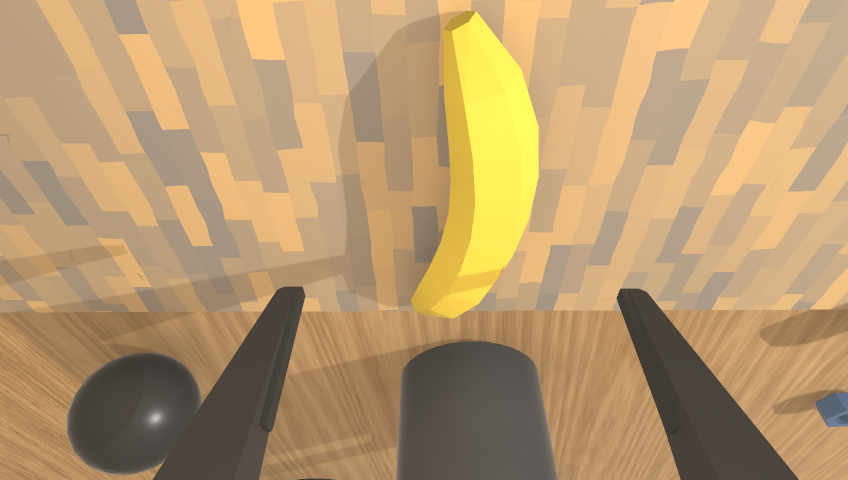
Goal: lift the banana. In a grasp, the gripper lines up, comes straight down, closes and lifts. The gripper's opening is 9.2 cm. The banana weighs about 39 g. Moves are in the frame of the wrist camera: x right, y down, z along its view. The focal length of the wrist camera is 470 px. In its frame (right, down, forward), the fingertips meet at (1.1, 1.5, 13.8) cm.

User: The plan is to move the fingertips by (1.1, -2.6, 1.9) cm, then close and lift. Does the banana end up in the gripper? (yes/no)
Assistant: yes

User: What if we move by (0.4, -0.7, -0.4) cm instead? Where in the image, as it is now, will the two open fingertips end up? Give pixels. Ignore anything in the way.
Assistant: (313, 266) and (636, 268)

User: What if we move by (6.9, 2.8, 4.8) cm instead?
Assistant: (508, 347) and (741, 349)

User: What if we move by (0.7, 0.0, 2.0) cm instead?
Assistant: (339, 285) and (612, 286)

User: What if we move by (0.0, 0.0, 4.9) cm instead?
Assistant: (335, 277) and (567, 278)
